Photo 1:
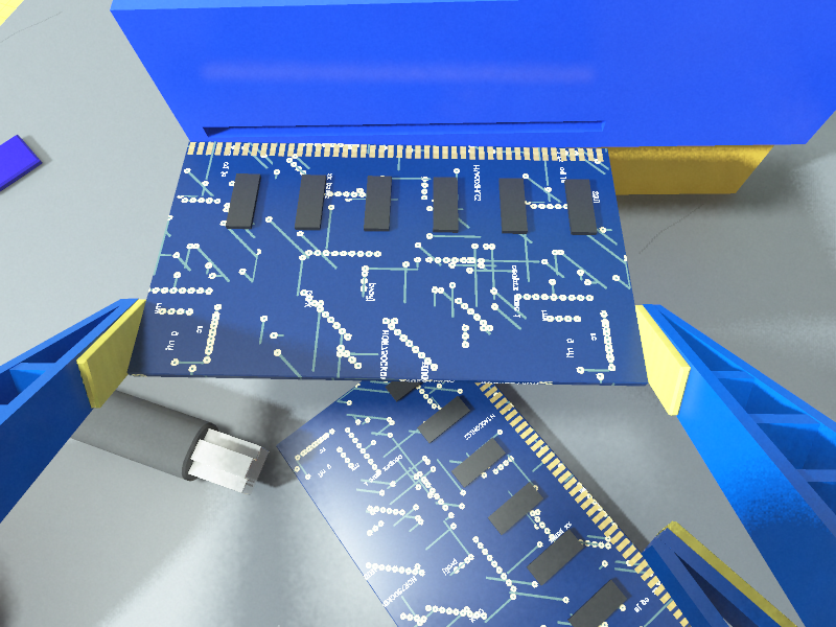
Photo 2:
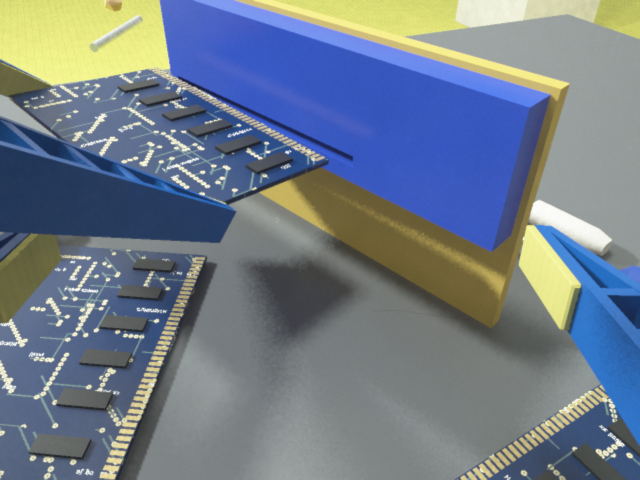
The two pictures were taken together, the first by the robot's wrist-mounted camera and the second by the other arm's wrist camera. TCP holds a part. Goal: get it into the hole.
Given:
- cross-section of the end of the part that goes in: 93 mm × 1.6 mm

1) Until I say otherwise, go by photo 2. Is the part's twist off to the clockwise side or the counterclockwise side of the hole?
clockwise
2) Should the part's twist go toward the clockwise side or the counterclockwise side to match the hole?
counterclockwise
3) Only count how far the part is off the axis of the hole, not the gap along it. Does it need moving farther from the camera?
Yes.
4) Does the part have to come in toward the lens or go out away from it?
out
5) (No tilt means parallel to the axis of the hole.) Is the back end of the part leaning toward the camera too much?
Yes
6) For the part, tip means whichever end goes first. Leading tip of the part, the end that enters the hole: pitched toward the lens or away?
Away
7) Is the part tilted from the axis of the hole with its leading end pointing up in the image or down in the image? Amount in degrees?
4° down
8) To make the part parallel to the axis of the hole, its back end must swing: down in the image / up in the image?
Down
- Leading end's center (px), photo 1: (397,146)
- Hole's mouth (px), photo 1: (401,129)
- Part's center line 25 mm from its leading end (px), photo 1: (393,239)
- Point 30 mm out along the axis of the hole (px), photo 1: (398,239)
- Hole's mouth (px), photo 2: (253,115)
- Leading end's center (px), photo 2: (231,109)
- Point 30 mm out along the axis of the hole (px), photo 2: (183,142)
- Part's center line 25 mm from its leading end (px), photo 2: (169,126)
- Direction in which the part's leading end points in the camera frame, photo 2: [0.70, -0.36, 0.62]
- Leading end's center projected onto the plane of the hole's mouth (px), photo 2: (252,101)
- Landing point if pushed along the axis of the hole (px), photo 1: (399,114)
